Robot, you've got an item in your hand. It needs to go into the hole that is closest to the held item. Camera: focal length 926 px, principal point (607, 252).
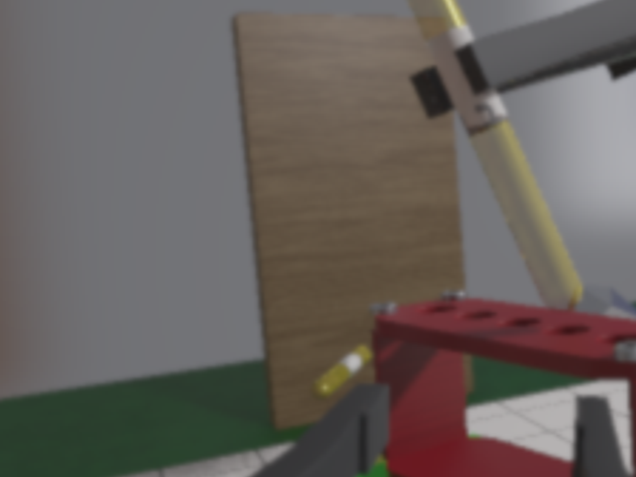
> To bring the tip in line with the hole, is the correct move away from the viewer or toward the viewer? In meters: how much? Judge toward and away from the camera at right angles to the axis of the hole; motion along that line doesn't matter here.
Hard to tell from this view: probably between 0.0110 m toward and 0.0020 m away. A closer look or another angle would help.
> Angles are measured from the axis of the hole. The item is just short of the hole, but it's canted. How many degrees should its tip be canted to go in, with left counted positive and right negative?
+20.4°
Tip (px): (568, 309)
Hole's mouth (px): (567, 330)
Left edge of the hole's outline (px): (544, 331)
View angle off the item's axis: 80.5 degrees
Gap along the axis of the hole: 0.0041 m
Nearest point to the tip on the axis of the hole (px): (566, 311)
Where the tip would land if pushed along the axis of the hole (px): (570, 327)
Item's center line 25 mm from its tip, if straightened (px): (562, 197)
